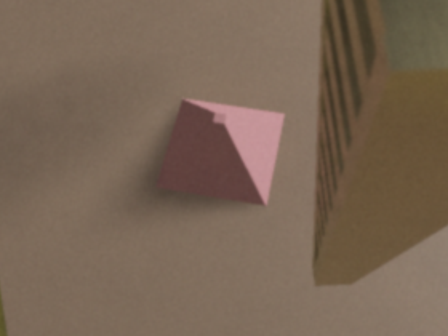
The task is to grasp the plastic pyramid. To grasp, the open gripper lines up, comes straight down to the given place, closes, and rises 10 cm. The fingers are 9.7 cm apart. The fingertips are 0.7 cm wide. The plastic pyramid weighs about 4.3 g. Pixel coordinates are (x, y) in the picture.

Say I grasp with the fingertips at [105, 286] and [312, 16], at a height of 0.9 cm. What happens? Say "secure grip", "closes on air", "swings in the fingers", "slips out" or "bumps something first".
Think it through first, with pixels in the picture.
Way in: clear.
The fingers overlap it by 0.6 cm from their tips.
They meet a corner or a slope.
That's too steep for friction to hold.
Answer: slips out
